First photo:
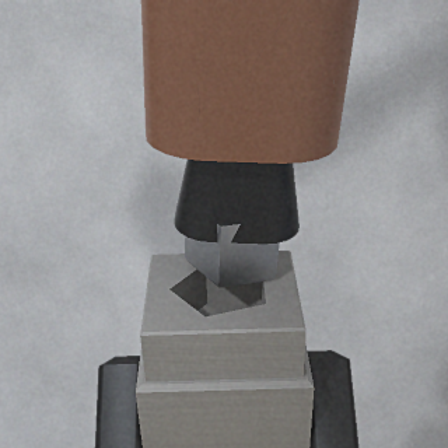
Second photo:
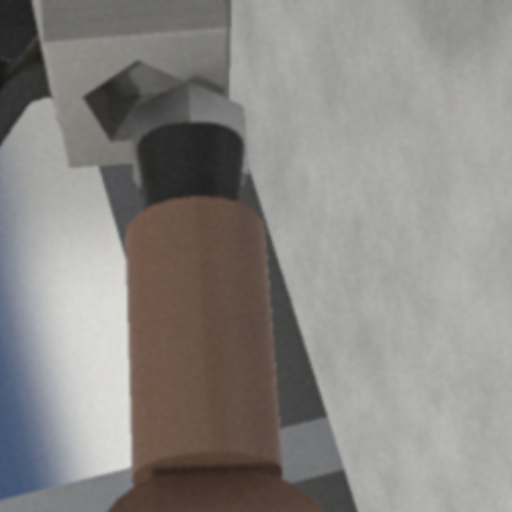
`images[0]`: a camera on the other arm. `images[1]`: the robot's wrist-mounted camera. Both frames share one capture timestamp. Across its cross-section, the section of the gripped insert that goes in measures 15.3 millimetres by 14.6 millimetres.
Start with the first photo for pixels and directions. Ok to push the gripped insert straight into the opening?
No. Swing the gripped insert's rear end 4° left and 2° away from the camera, pivoting on its tip. Shift the gripped insert 2.1 mm left and 6.1 mm toward the camera. Then slide it straight in.

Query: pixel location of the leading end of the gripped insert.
(234, 263)

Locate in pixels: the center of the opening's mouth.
(221, 287)

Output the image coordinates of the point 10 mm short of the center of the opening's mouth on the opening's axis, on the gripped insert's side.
(220, 231)

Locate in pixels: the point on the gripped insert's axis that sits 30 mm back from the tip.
(245, 76)

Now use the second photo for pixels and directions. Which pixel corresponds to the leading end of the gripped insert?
(187, 118)

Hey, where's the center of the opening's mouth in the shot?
(141, 105)

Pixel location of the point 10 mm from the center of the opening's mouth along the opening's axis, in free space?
(146, 165)

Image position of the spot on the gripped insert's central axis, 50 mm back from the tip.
(205, 461)

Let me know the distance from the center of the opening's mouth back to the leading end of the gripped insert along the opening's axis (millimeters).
0.8 mm

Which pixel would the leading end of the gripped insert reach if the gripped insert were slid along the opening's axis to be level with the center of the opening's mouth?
(187, 113)

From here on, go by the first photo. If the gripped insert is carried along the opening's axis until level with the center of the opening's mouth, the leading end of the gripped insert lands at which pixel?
(234, 267)

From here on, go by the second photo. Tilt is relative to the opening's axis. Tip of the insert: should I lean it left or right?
Left.

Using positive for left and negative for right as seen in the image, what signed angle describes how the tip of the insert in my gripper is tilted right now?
-2°

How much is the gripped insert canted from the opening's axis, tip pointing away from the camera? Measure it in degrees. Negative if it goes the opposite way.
-3
